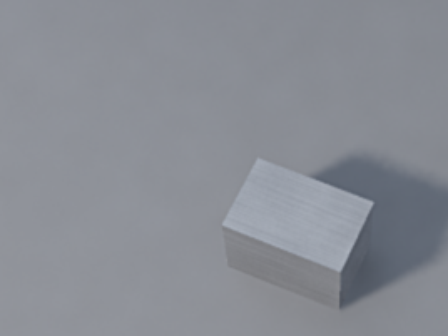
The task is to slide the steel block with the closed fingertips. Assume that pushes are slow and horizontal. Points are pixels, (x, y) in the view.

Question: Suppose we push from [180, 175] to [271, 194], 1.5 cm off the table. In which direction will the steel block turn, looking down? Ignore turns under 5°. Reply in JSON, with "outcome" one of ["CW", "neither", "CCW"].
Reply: {"outcome": "CW"}

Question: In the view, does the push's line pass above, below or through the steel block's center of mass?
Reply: Above it

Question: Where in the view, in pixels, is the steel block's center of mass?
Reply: [298, 235]

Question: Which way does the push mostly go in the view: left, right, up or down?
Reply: right
